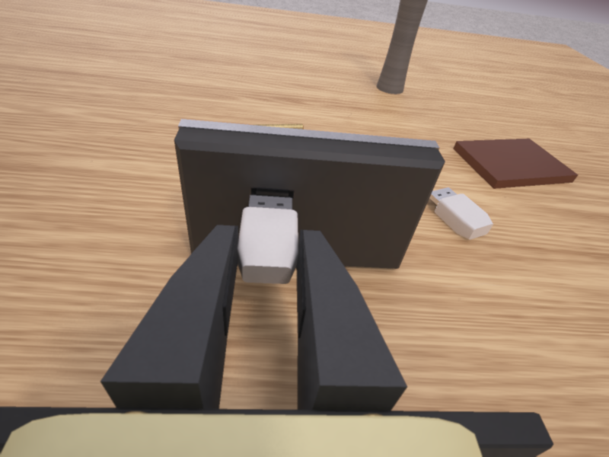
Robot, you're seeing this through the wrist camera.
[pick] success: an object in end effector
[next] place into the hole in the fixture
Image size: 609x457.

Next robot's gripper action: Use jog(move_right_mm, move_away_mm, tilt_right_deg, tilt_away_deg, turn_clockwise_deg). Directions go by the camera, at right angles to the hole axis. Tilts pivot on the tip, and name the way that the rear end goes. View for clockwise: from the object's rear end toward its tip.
jog(0.4, 0.0, 0, 0, 0)
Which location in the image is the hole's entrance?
[272, 195]
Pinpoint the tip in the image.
[270, 201]
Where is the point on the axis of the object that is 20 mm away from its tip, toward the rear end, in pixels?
[268, 243]
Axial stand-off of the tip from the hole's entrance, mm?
3 mm
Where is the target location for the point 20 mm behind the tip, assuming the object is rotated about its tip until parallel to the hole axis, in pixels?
[268, 243]
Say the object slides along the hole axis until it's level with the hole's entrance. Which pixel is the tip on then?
[271, 195]
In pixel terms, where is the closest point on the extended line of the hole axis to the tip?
[271, 201]
